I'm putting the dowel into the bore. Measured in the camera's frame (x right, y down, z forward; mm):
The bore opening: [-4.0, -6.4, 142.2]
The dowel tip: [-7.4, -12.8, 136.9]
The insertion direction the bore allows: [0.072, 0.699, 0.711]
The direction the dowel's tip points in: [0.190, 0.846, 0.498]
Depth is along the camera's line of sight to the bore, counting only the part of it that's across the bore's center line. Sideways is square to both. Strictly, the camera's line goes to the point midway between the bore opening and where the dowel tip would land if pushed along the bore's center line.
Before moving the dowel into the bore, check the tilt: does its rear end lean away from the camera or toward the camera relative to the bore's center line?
Away
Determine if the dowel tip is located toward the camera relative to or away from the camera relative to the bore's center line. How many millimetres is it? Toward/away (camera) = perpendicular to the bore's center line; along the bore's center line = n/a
Away, 1.2 mm
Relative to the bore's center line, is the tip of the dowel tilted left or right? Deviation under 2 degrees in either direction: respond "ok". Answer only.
Right
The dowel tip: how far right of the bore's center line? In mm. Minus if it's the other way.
-2.7
